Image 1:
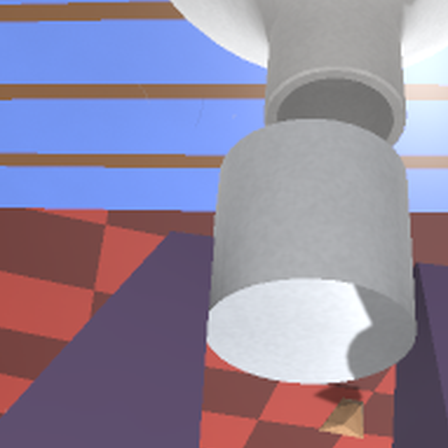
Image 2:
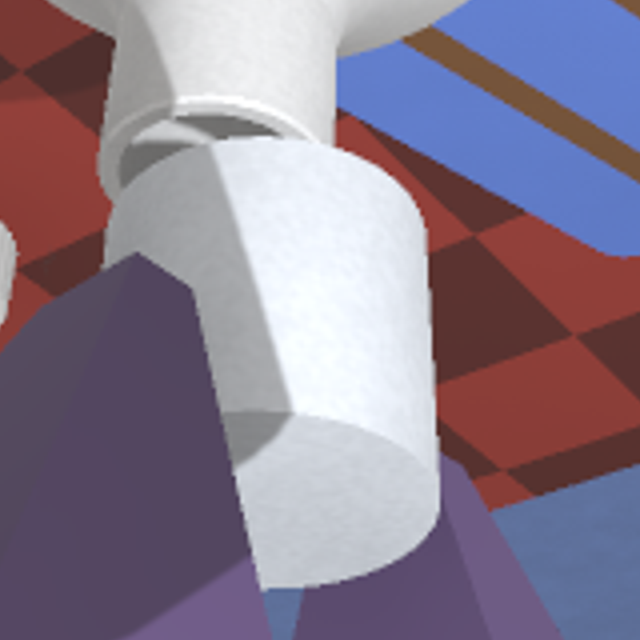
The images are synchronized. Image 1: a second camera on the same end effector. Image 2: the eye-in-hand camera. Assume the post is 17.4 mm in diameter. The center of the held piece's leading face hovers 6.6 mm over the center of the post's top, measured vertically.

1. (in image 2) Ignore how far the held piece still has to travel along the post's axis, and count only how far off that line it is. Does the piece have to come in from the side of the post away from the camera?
No
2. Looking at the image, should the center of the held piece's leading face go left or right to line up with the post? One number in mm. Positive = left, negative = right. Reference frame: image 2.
4.0
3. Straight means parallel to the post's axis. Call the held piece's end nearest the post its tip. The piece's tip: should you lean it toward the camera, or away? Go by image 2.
toward
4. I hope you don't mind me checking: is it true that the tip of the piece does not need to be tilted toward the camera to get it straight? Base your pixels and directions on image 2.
No
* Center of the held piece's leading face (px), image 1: (313, 180)
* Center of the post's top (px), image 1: (335, 121)
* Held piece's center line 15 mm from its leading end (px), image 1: (310, 286)
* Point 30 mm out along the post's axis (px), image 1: (335, 332)
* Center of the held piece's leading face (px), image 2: (266, 242)
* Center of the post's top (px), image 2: (214, 179)
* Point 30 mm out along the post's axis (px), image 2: (183, 548)
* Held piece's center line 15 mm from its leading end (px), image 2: (261, 423)
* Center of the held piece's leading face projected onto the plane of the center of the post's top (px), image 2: (270, 170)
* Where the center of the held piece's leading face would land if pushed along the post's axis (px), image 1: (314, 141)
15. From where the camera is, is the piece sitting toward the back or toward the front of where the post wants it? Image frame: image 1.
back
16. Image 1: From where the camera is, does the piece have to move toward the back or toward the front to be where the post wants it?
front
